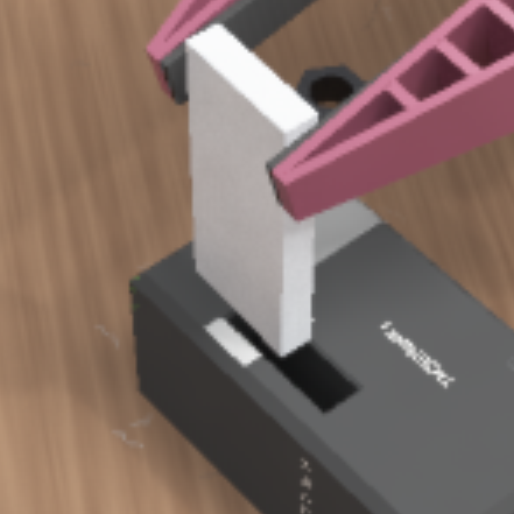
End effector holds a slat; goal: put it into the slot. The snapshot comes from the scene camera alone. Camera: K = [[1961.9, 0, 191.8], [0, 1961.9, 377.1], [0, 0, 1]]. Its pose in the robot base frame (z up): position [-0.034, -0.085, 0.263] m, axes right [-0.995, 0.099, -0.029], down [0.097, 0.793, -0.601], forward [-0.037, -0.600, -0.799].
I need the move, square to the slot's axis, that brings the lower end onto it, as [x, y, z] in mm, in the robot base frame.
[-4.8, 8.9, 0.0]

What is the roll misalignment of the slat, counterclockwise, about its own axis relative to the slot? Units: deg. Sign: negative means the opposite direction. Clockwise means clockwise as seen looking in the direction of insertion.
-2.6

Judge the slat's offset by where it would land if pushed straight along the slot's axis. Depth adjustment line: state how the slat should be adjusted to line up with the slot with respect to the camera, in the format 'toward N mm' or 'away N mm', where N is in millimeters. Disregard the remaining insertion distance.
toward 8.2 mm

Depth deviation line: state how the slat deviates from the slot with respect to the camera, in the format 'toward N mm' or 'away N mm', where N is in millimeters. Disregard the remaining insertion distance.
away 8.2 mm

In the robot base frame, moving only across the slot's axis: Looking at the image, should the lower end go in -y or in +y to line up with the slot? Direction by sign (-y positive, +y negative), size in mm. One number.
-8.9

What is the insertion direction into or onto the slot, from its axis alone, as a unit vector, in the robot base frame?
[0.00, 0.00, -1.00]

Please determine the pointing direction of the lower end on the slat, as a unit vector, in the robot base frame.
[0.00, 0.00, -1.00]
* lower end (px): (252, 304)
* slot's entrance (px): (291, 352)
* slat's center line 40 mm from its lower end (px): (250, 117)
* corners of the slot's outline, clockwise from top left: (225, 318), (259, 296), (359, 387), (324, 411)
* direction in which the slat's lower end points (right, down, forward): [0.03, 0.60, 0.80]
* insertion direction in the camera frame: [0.03, 0.60, 0.80]
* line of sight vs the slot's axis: 37.7 deg
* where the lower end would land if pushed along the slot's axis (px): (252, 309)
